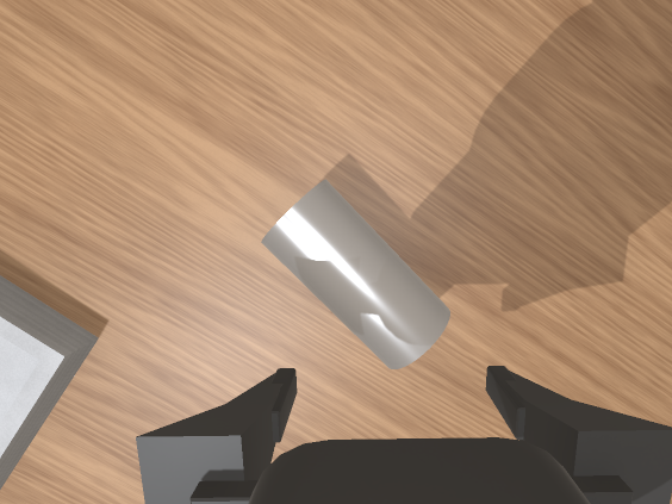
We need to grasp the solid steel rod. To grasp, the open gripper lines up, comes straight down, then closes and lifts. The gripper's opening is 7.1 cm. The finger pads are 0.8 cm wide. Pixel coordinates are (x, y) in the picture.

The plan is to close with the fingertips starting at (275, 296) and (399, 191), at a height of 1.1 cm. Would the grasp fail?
No.
